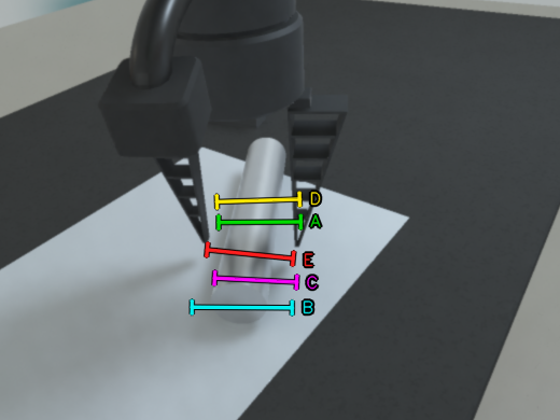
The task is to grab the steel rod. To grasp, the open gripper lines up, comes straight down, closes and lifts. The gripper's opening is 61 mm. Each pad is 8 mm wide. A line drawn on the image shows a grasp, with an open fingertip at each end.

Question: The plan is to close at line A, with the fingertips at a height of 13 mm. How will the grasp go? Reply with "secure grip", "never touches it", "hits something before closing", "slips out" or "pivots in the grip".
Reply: secure grip
